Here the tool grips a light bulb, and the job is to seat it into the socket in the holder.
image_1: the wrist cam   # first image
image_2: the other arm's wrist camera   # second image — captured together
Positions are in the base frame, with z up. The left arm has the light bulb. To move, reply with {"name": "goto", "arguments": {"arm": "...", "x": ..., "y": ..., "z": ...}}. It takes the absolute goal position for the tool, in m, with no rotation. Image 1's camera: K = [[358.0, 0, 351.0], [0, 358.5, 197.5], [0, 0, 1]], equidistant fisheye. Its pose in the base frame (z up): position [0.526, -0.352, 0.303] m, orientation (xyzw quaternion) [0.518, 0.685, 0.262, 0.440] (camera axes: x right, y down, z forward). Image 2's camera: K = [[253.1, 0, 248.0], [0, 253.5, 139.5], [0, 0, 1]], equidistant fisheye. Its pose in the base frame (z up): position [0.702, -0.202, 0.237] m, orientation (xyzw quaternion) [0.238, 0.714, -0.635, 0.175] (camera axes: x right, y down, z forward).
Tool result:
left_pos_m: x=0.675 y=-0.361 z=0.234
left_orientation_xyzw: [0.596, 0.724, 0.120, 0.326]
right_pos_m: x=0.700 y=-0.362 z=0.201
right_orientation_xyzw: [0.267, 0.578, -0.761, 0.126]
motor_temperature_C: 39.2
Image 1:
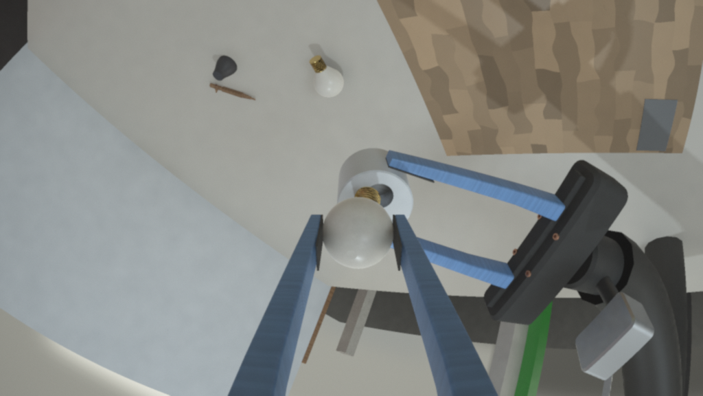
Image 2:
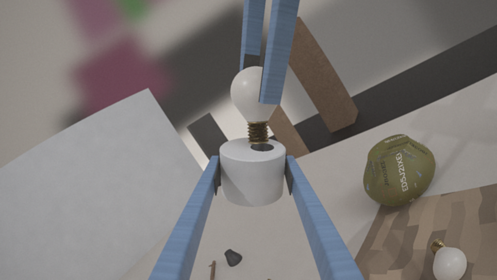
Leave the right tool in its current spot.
{"name": "goto", "arguments": {"arm": "right", "x": 0.700, "y": -0.362, "z": 0.201}}
